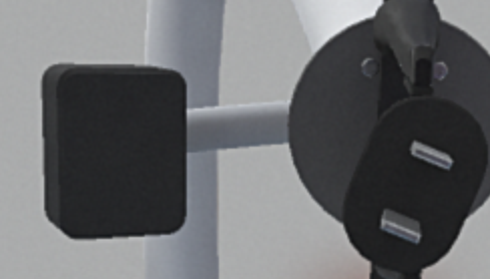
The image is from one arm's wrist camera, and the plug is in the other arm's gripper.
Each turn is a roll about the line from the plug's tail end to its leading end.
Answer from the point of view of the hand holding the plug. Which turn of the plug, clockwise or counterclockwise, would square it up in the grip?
clockwise

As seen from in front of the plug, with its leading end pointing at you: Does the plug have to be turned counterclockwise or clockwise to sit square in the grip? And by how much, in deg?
counterclockwise, 20°
